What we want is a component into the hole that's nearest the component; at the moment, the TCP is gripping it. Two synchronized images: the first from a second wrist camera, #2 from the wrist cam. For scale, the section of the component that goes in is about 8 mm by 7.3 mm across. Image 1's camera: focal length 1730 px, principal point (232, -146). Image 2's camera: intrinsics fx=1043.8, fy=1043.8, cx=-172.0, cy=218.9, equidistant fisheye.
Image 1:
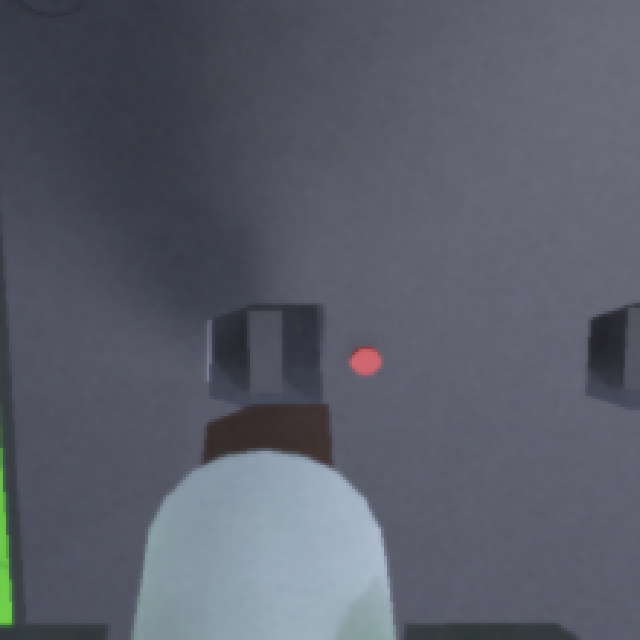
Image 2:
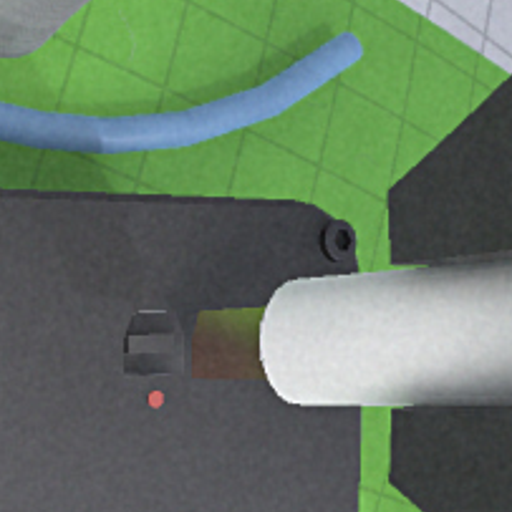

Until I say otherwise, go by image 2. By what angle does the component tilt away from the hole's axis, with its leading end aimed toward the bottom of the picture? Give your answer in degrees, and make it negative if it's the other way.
2
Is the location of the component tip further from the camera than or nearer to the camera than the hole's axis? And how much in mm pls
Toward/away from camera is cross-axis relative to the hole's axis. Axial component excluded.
Further, 1 mm
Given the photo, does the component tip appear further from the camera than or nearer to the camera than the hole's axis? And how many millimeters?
Further, 1 mm
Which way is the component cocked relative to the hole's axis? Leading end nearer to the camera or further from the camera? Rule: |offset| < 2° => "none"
Nearer
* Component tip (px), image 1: (267, 467)
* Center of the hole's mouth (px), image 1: (265, 358)
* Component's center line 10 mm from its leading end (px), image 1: (265, 547)
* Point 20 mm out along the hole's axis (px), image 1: (269, 572)
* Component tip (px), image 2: (215, 344)
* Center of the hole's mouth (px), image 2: (154, 343)
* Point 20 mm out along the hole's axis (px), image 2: (244, 344)
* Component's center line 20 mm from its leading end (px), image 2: (359, 339)
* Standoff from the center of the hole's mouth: 12 mm
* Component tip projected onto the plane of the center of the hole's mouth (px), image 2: (162, 343)
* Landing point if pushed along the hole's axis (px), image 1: (265, 345)
